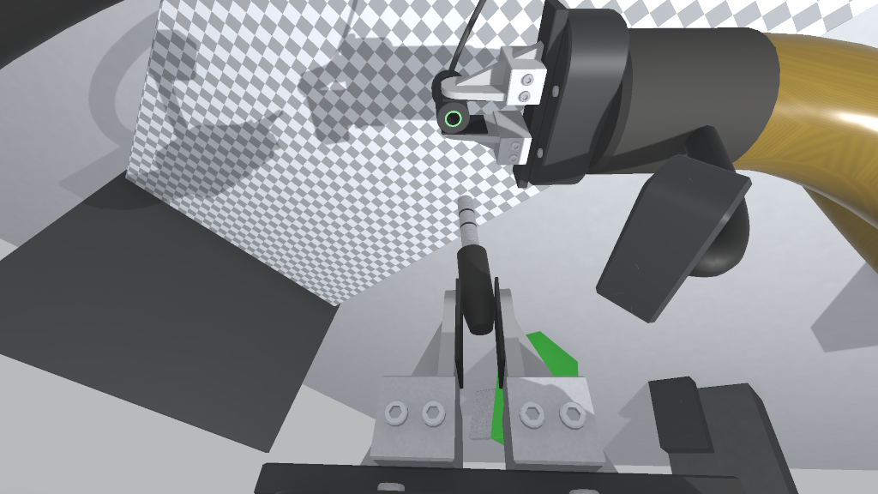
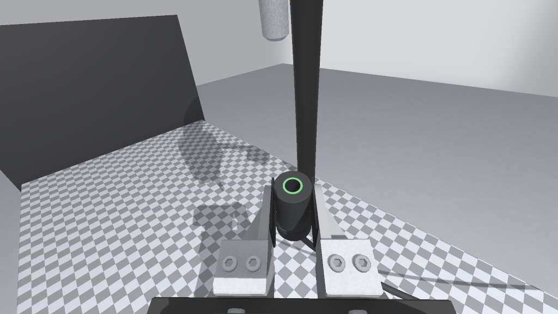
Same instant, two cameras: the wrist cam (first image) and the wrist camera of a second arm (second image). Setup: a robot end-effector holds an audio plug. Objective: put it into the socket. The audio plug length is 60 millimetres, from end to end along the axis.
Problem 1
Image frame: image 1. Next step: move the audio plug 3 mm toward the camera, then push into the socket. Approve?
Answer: Yes. It's already straight, so go ahead.
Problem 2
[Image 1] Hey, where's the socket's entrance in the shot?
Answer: (453, 118)
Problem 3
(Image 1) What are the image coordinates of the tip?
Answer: (464, 199)
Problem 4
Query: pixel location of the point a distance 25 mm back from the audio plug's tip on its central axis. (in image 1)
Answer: (470, 244)
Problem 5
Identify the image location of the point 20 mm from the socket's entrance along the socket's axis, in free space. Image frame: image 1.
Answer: (456, 138)
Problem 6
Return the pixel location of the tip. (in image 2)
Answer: (275, 37)
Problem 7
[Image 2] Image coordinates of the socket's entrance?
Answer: (292, 185)
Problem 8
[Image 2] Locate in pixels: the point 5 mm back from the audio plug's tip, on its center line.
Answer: (274, 14)
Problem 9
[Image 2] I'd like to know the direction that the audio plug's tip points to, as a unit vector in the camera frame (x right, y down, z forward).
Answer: [0.07, 0.68, 0.73]
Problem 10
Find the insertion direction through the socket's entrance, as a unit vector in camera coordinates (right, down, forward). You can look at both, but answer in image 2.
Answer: [0.06, 0.67, 0.74]
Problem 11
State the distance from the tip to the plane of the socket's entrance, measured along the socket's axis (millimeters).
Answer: 63
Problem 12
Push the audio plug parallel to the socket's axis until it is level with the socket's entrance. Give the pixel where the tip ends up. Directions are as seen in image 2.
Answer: (285, 185)
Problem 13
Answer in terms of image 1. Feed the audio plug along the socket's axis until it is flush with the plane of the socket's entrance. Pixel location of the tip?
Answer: (453, 124)
